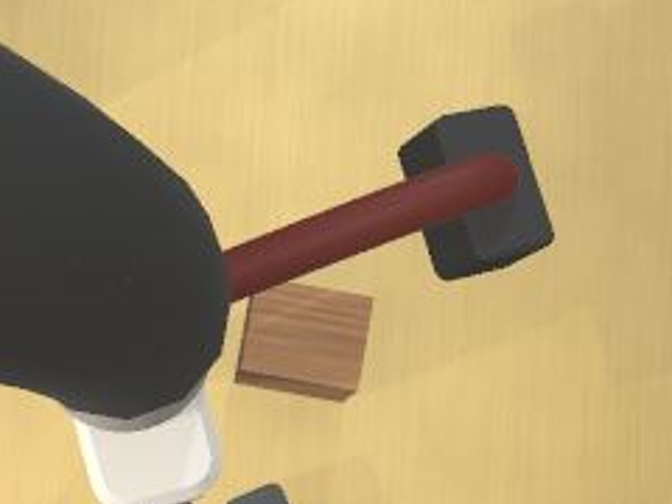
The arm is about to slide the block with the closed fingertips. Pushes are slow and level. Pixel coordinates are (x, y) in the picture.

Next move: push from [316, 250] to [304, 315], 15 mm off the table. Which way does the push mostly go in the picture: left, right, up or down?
down

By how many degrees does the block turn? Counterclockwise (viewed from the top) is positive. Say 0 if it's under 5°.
0
